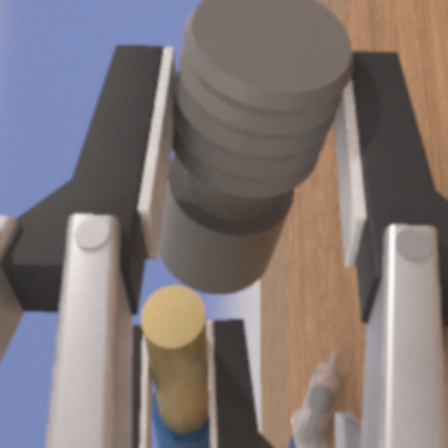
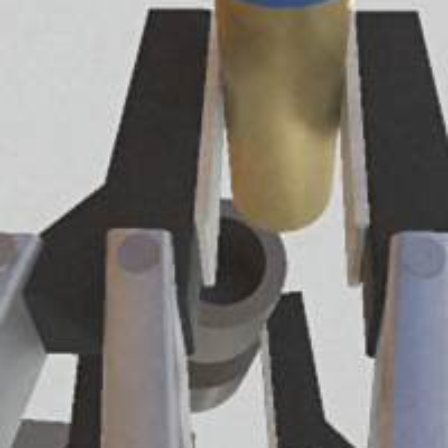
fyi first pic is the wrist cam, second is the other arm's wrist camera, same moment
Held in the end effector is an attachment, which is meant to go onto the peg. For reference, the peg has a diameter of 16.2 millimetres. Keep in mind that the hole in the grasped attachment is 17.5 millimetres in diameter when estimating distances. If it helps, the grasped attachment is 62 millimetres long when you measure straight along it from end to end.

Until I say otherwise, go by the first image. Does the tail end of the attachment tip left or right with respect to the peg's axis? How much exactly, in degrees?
right, 10°
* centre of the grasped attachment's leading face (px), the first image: (215, 240)
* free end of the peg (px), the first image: (173, 315)
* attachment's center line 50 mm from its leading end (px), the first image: (258, 83)
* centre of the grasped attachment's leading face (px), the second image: (221, 259)
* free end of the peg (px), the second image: (281, 185)
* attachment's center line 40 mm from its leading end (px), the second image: (199, 325)
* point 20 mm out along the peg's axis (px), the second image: (281, 236)
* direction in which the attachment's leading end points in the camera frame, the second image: [0.17, -0.58, -0.80]
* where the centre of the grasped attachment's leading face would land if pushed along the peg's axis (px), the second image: (210, 180)
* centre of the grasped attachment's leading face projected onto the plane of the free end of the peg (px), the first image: (218, 310)
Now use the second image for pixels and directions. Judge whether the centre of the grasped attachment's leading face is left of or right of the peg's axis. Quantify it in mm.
left, 11 mm
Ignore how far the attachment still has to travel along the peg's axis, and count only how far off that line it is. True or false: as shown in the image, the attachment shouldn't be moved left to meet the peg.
True
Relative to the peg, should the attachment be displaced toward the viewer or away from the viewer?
Toward the viewer
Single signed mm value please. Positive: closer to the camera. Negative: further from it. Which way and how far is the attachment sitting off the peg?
-2
